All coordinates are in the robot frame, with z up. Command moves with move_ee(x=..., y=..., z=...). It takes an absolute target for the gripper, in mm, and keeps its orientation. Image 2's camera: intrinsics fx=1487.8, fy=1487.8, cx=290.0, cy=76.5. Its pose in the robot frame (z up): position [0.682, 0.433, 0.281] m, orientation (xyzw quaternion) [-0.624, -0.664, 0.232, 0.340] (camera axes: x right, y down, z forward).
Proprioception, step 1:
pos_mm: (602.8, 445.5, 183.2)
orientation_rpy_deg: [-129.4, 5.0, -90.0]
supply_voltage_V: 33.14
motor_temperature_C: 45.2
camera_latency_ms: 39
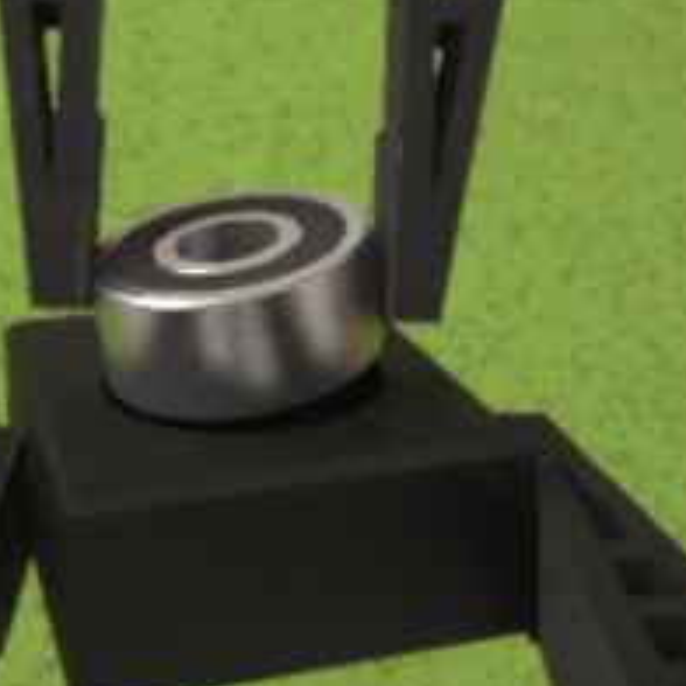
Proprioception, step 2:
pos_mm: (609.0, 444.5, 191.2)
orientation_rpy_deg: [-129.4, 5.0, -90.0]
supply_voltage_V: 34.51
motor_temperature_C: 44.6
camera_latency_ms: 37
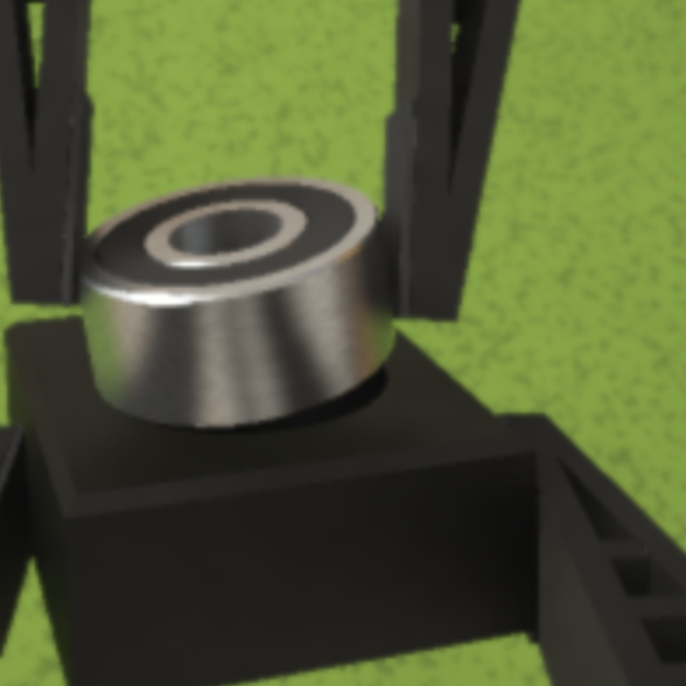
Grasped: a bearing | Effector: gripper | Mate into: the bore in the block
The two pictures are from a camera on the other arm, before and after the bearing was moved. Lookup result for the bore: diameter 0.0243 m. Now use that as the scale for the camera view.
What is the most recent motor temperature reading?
44.6 C
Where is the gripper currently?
(609.0, 444.5, 191.2)
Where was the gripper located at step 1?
(602.8, 445.5, 183.2)
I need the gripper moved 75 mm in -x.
move_ee(x=534.0, y=444.5, z=191.2)
